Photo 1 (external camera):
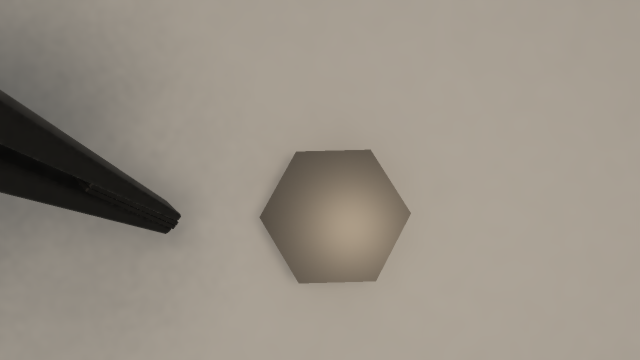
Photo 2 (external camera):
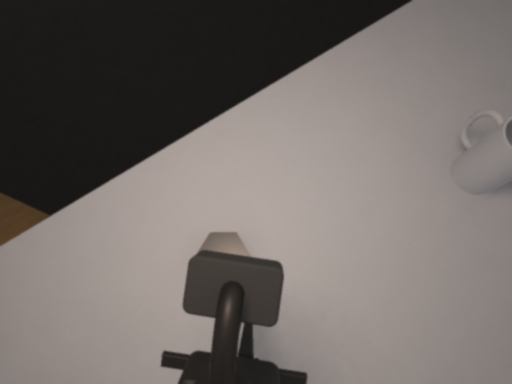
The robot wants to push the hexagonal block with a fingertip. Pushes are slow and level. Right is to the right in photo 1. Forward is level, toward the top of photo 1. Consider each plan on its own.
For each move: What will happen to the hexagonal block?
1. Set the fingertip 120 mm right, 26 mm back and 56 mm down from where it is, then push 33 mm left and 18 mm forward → It slides along with almost no turn.
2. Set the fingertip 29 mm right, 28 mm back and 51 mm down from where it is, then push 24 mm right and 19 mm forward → It slides along with almost no turn.
